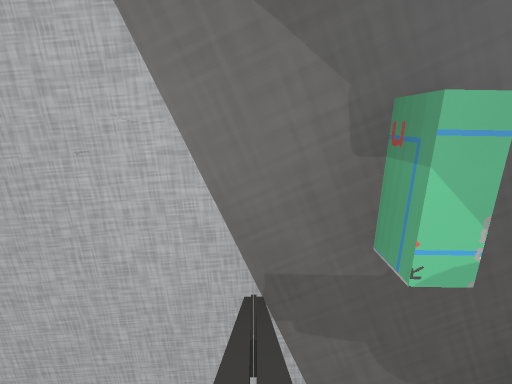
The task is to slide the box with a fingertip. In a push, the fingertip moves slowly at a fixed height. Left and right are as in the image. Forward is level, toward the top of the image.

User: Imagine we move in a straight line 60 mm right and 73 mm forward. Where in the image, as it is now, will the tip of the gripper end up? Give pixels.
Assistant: (436, 120)

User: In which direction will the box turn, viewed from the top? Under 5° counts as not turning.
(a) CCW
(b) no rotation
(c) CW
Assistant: c
